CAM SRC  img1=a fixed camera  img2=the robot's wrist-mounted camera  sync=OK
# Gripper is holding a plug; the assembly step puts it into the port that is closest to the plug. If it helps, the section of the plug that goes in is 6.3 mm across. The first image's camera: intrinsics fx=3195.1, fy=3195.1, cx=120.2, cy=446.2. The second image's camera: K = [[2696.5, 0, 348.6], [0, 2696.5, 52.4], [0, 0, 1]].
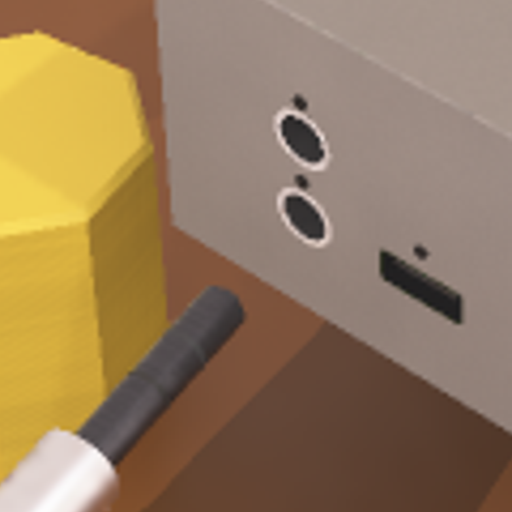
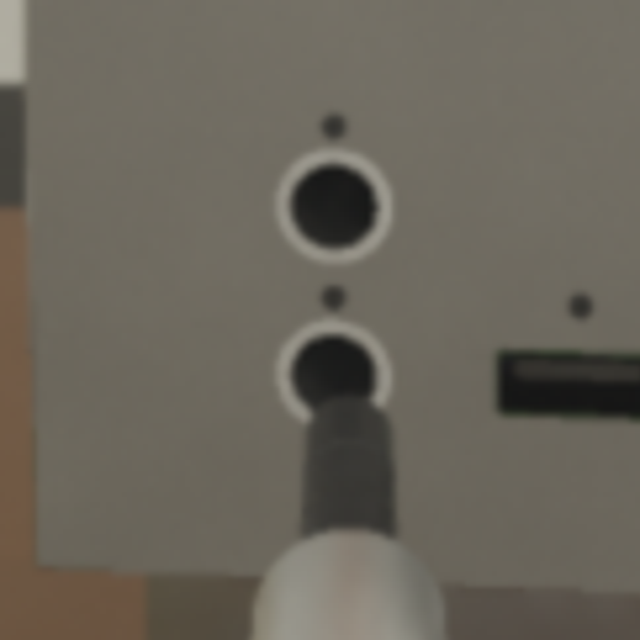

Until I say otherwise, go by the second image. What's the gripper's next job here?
Swing the plug's rear end 7° left, pivoting on its tip. Move the plug 2.5 mm left and 2.5 mm farther from the camera. Then guide it straight in.
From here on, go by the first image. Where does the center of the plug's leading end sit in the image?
[228, 300]
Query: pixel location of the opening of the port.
[304, 217]
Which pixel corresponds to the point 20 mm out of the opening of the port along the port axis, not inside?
[197, 308]
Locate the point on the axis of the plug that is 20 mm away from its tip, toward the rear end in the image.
[131, 409]
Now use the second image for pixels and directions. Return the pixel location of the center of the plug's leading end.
[349, 432]
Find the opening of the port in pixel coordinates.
[334, 376]
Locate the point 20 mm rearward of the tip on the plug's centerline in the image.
[349, 549]
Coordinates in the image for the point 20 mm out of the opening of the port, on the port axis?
[300, 463]
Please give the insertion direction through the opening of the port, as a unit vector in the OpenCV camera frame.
[0.11, -0.19, 0.98]
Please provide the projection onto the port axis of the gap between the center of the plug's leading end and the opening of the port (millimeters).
17.8
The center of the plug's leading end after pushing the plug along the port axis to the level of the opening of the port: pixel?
[374, 357]
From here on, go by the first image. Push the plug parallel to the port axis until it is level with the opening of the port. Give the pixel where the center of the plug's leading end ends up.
[323, 219]
